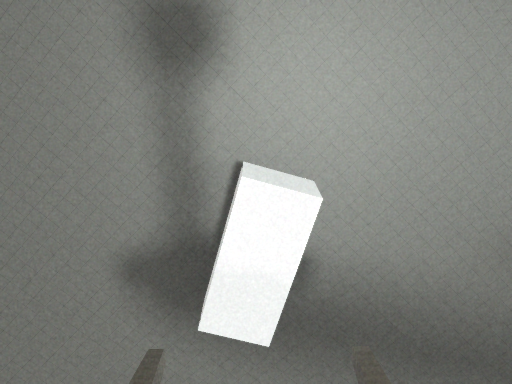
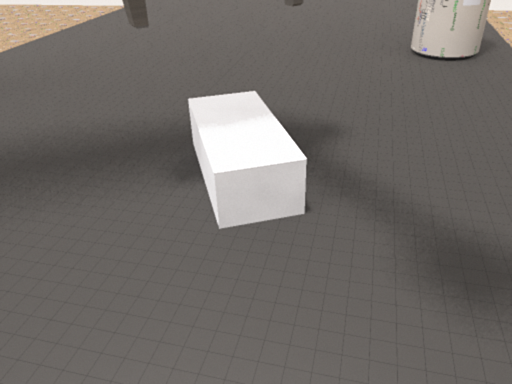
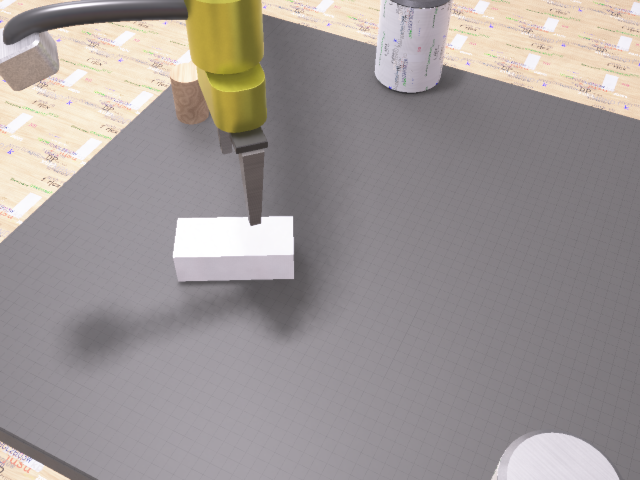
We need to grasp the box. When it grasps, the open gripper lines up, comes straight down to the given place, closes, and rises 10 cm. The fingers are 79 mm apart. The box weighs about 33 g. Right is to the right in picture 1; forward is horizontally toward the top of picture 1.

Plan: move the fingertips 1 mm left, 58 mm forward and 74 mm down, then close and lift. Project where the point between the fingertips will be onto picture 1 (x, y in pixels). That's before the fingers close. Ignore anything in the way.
(255, 172)

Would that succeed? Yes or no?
No
